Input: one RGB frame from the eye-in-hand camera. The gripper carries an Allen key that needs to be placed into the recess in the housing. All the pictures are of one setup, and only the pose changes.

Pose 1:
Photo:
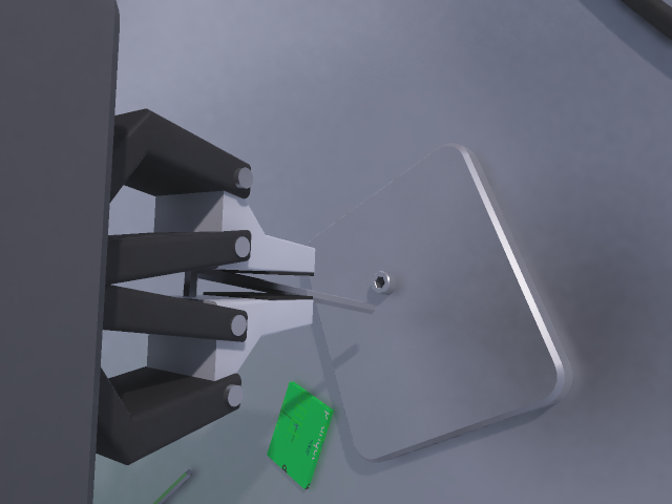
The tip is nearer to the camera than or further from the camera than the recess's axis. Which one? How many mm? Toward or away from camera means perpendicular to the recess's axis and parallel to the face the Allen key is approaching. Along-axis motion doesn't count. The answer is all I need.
Nearer, 5 mm

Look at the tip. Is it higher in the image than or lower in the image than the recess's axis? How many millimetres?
Lower, 9 mm

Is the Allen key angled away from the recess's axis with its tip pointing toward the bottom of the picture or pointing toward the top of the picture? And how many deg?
Down, 4.7°
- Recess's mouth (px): (379, 282)

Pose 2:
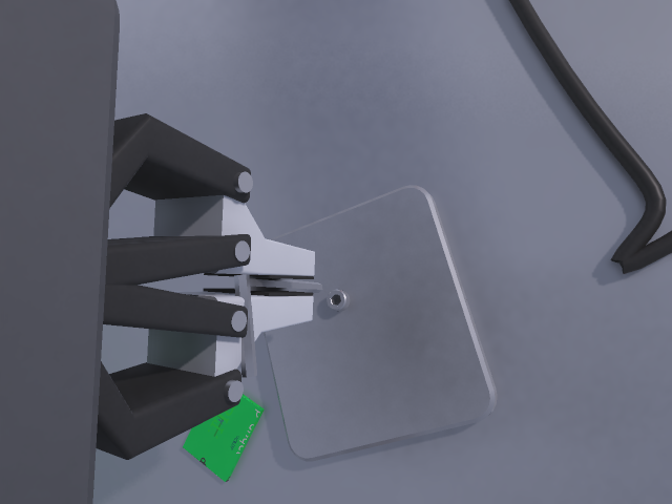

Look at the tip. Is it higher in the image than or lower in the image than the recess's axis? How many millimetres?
Higher, 3 mm

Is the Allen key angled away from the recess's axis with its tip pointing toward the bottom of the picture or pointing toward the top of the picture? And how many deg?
Up, 3.0°
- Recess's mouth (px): (335, 299)

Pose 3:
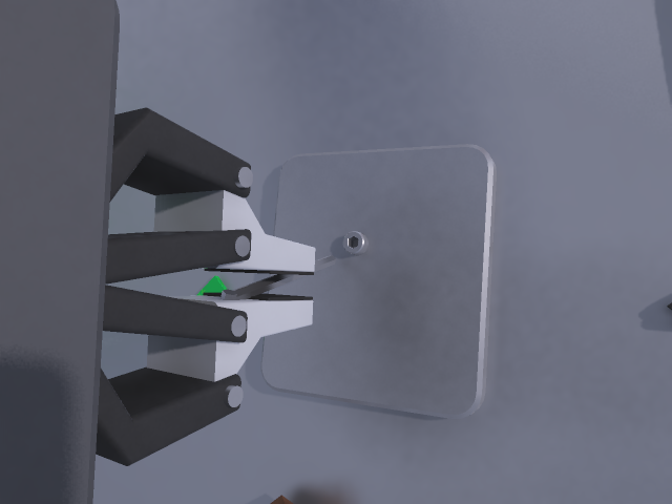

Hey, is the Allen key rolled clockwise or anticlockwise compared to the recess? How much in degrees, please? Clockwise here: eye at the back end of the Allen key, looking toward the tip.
Clockwise, 18.3°

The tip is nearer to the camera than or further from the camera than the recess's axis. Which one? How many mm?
Further, 5 mm

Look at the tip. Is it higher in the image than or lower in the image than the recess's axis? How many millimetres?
Lower, 8 mm

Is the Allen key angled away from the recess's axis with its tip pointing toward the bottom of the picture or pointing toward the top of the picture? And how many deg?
Up, 14.3°
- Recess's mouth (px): (352, 242)

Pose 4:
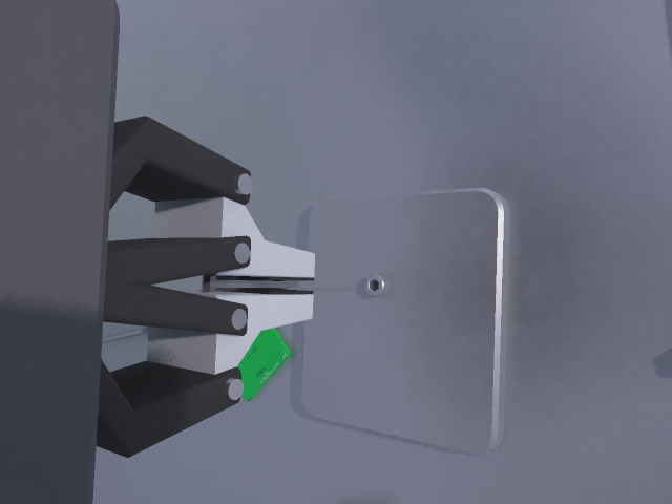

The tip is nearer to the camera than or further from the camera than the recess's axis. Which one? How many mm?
0 mm

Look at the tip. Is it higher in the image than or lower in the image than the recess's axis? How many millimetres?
0 mm

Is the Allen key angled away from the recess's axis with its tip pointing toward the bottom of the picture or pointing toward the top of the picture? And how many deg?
0.0°
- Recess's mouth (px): (373, 285)

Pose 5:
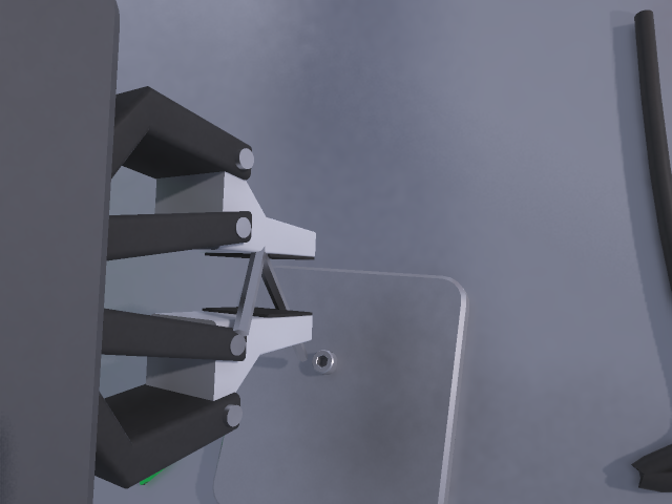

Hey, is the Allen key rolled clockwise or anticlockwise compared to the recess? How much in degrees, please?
Anticlockwise, 8.4°

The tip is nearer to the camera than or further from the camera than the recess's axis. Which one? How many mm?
Further, 6 mm

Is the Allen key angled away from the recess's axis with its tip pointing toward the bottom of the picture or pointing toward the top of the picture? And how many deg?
Down, 18.7°
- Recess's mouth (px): (322, 361)

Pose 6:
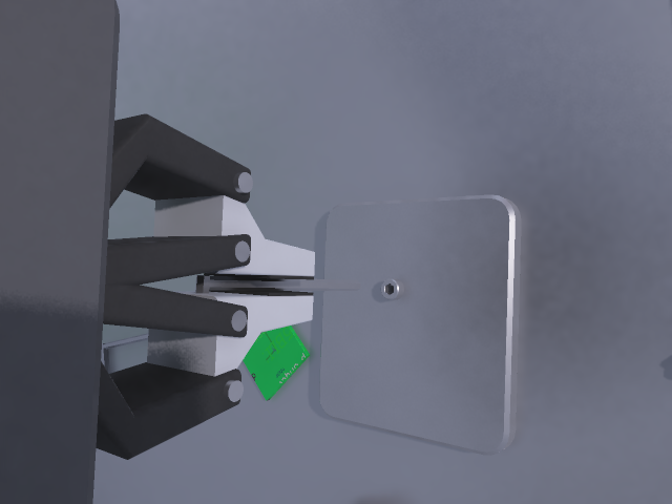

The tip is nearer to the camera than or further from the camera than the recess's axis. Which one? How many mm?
Nearer, 2 mm

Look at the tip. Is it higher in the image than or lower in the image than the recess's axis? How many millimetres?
Higher, 1 mm

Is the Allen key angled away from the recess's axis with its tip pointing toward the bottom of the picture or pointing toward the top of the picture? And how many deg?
Down, 0.1°
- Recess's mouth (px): (389, 289)

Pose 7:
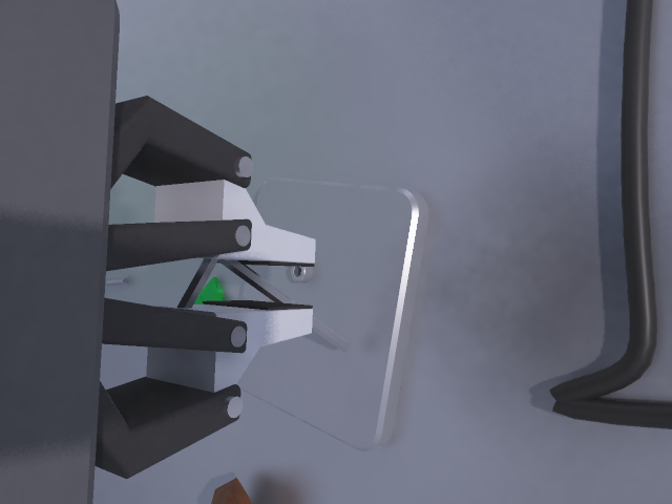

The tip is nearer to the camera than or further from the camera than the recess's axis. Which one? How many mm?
Nearer, 24 mm

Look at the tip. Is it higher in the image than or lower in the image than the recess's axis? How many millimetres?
Lower, 25 mm

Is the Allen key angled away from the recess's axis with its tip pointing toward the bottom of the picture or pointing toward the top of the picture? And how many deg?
Down, 25.6°
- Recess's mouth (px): (297, 271)

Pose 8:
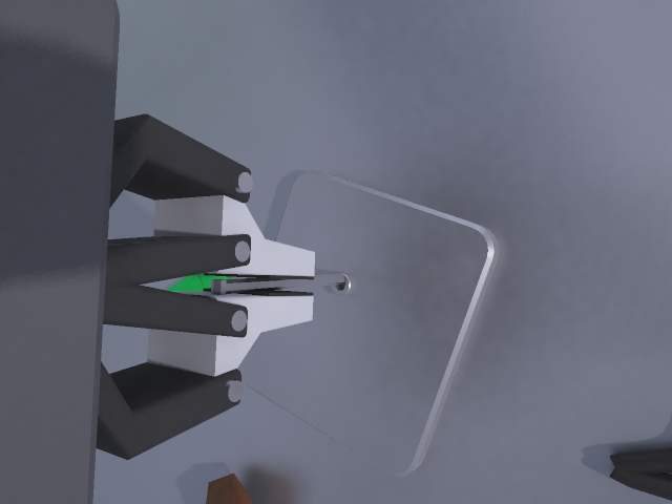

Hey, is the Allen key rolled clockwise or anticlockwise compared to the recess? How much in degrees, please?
Anticlockwise, 19.0°

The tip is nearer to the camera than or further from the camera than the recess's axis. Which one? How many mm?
Nearer, 1 mm

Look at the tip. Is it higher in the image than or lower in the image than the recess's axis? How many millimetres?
Higher, 2 mm

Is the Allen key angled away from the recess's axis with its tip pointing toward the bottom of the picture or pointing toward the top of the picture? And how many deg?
Up, 0.9°
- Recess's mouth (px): (340, 284)
